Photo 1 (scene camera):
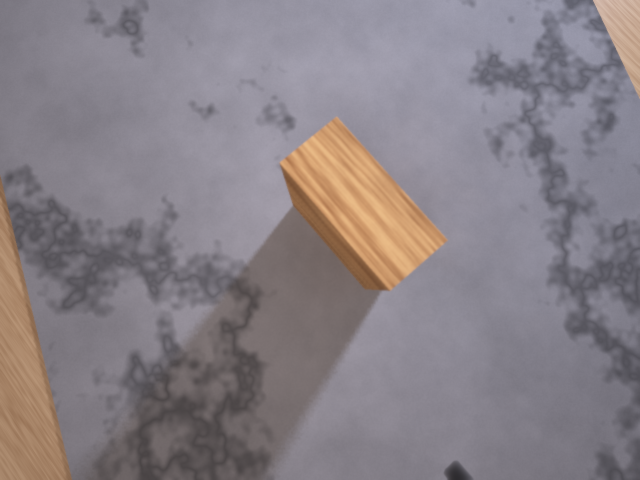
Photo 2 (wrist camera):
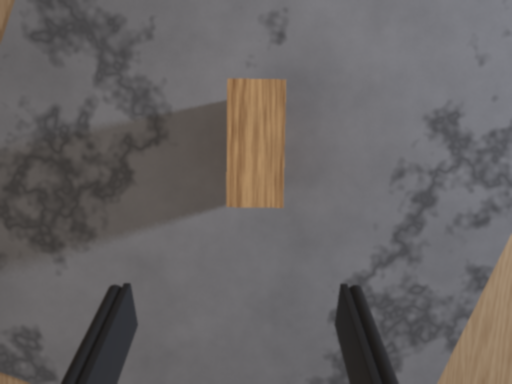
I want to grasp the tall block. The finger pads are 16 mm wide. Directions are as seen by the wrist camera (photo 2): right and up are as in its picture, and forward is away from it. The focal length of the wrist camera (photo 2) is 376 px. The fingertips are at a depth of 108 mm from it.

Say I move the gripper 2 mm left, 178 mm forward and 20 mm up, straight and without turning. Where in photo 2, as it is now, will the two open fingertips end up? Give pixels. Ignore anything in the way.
(207, 207) and (283, 207)

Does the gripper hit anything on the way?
Yes
